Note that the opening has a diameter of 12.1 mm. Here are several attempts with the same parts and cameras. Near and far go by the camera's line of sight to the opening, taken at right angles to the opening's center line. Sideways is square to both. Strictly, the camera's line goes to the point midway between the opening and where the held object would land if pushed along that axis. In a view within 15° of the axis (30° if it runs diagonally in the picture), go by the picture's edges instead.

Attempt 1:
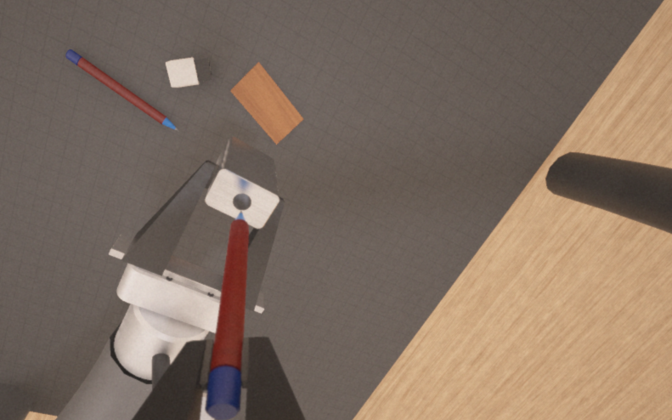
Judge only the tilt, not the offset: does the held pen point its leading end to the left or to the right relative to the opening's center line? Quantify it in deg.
0°
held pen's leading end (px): (241, 211)
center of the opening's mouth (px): (242, 202)
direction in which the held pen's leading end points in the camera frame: [-0.05, -0.54, 0.84]

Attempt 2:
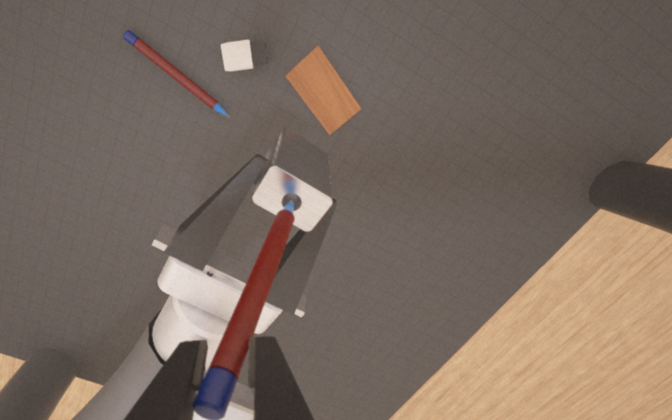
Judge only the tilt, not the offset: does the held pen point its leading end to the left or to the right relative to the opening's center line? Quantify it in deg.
8° right
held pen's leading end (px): (292, 200)
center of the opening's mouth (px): (291, 202)
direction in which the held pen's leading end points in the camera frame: [0.22, -0.60, 0.77]

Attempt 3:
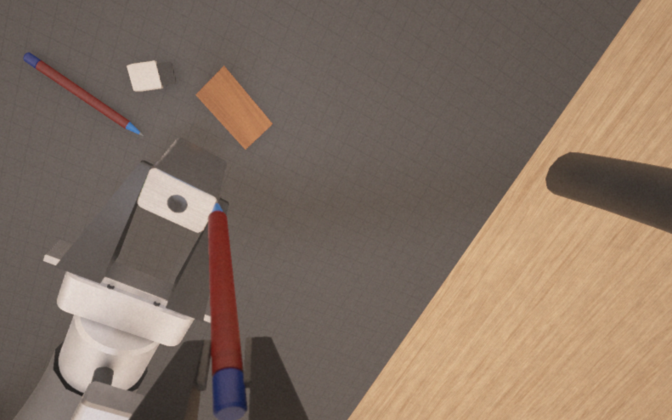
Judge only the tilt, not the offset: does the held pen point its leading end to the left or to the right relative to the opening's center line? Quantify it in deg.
9° left
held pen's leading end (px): (216, 201)
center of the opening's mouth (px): (177, 203)
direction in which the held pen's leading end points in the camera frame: [-0.18, -0.60, 0.78]

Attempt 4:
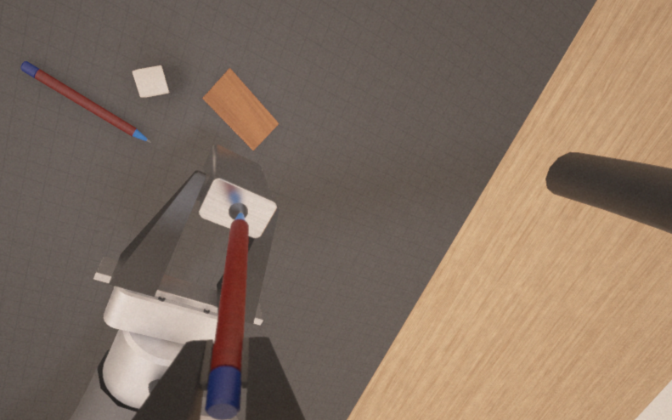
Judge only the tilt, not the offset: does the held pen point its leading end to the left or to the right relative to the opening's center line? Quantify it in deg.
7° right
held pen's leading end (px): (241, 211)
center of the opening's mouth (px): (238, 211)
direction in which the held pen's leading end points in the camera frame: [-0.05, -0.54, 0.84]

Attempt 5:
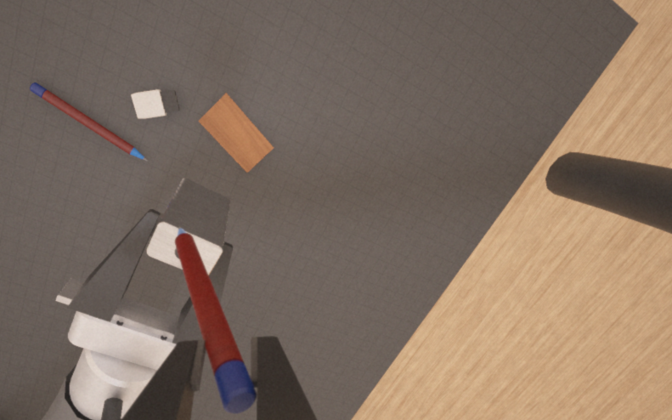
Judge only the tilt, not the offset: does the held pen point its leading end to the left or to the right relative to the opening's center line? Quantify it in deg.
16° left
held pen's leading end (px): (179, 227)
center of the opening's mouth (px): (184, 253)
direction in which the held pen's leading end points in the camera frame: [-0.38, -0.45, 0.81]

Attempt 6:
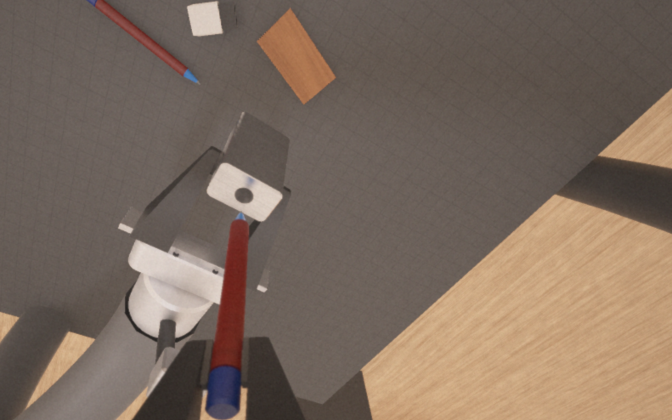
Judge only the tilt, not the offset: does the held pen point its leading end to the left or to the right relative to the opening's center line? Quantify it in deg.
4° left
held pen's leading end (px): (241, 211)
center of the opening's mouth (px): (244, 195)
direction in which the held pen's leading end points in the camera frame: [-0.05, -0.54, 0.84]

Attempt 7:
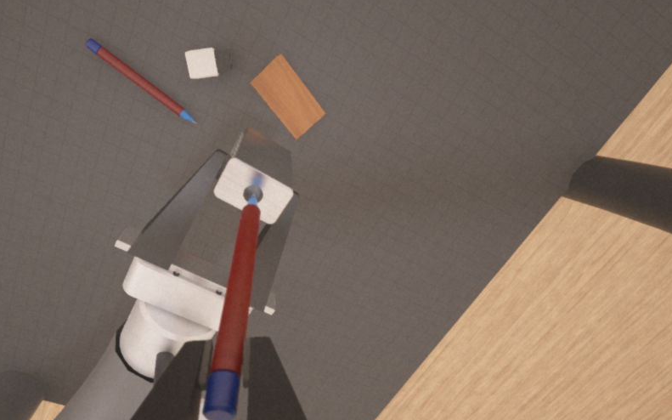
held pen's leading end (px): (254, 194)
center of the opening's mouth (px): (253, 194)
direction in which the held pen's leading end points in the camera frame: [0.02, -0.64, 0.77]

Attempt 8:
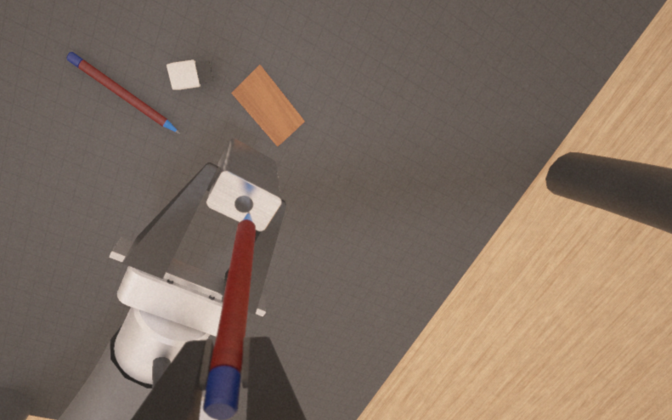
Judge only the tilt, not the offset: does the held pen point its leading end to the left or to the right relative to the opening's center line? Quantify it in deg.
2° right
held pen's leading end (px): (248, 212)
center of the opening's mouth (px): (243, 204)
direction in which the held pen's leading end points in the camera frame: [-0.01, -0.54, 0.84]
